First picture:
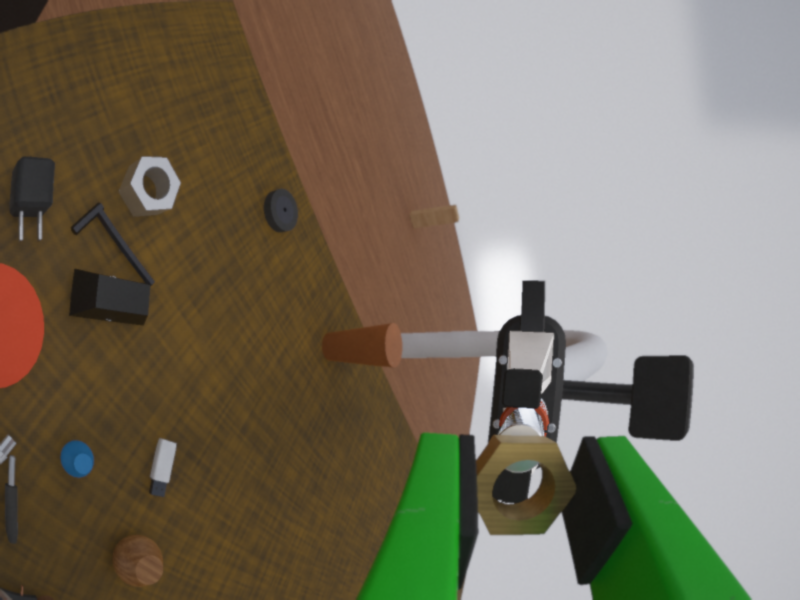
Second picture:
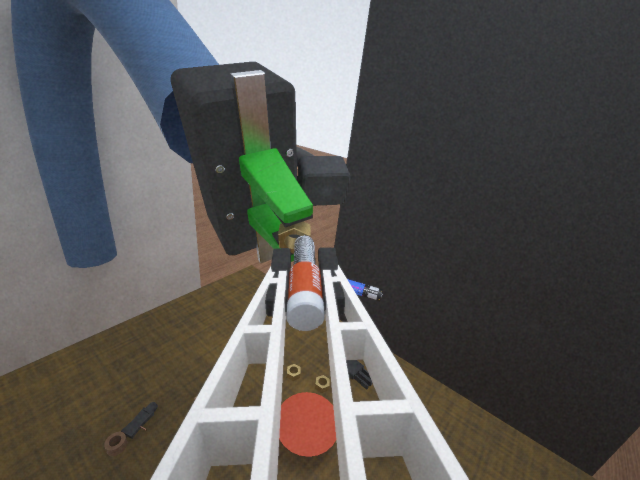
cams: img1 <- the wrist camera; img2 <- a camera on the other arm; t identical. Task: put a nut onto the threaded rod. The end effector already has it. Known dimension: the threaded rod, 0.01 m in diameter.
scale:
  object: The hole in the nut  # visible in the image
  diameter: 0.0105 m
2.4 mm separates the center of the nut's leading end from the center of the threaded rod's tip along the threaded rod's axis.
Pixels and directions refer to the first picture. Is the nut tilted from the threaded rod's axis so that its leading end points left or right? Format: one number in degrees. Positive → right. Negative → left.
-14
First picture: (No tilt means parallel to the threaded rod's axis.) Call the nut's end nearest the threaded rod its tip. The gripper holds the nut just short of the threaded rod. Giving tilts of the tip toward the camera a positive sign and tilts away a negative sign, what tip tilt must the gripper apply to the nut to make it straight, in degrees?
+4°
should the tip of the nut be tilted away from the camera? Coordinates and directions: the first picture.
no
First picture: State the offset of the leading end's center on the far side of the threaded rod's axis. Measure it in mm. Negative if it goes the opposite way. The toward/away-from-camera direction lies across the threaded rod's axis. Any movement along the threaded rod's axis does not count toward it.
5.0
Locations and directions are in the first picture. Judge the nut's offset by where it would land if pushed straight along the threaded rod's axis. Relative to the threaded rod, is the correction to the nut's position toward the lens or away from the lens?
Toward the lens
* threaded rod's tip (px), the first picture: (519, 448)
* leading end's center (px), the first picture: (514, 477)
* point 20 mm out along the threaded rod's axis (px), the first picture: (512, 481)
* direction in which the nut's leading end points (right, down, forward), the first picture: [0.10, 0.21, 0.97]
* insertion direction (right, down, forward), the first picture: [0.35, 0.17, 0.92]
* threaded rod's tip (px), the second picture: (304, 243)
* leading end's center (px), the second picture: (294, 242)
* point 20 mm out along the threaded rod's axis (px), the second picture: (304, 226)
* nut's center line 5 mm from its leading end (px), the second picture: (295, 235)
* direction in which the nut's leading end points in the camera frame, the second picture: [0.00, 0.68, -0.73]
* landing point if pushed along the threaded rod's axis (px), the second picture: (294, 244)
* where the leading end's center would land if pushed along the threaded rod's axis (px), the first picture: (514, 473)
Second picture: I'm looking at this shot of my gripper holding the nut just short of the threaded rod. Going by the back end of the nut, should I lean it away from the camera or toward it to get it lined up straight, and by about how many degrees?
Away from the camera, 15°
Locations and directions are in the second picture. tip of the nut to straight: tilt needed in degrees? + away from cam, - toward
-15°
